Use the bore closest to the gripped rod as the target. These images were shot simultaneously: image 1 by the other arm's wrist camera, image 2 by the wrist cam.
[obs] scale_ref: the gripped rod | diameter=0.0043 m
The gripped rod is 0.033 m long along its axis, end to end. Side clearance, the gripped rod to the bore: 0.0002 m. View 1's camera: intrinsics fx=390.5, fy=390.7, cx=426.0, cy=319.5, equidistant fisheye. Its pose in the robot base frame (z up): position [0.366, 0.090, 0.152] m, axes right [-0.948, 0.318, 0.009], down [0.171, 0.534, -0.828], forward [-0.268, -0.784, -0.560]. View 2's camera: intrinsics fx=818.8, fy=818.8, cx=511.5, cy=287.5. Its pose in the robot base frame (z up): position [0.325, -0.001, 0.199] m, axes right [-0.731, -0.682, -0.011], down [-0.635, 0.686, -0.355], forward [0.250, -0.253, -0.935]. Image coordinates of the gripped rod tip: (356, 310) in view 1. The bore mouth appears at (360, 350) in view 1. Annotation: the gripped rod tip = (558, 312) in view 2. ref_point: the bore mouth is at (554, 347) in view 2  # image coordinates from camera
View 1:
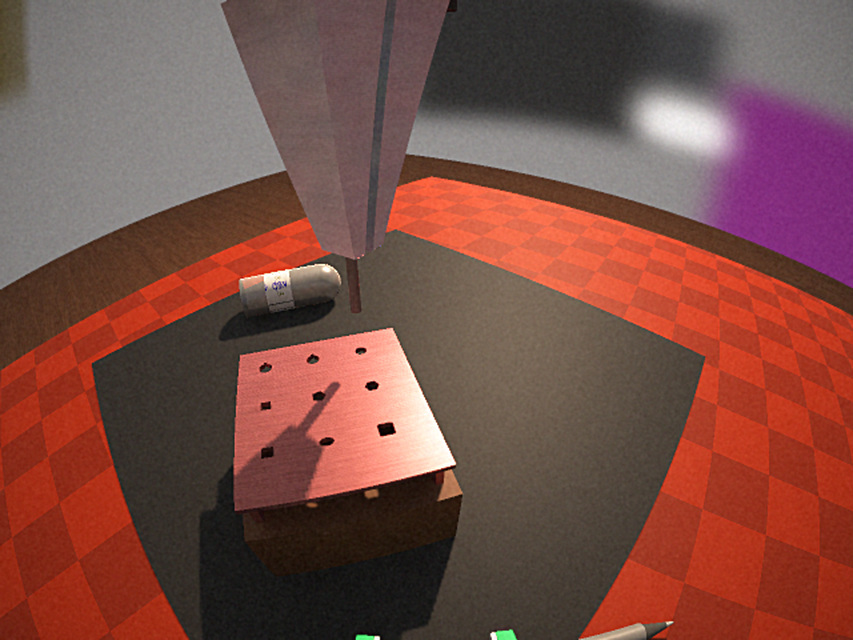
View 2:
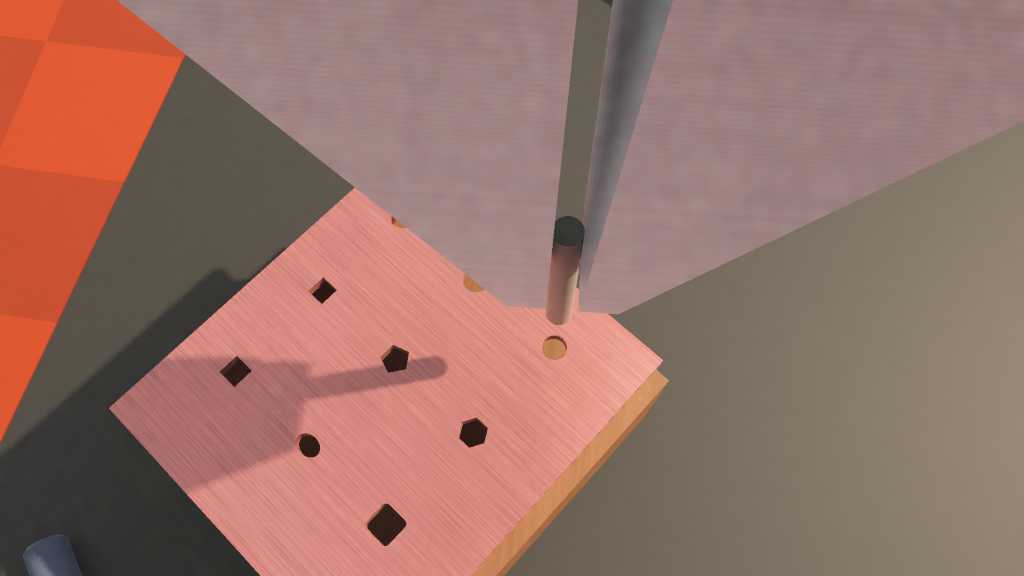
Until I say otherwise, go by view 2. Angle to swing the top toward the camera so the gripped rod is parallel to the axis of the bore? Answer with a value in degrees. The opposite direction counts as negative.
0
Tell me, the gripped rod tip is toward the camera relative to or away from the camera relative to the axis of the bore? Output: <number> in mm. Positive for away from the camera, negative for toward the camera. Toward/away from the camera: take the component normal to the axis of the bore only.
0.0
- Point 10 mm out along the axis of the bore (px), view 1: (358, 331)
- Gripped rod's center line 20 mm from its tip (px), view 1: (351, 264)
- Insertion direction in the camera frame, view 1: [-0.01, 0.83, 0.56]
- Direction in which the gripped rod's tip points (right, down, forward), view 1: [-0.01, 0.82, 0.57]
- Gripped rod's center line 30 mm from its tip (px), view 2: (567, 239)
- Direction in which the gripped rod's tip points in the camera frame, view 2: [0.02, 0.35, 0.94]
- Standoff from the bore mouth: 19.8 mm
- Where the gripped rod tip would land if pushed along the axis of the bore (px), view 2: (554, 347)
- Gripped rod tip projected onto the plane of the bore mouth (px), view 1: (360, 350)
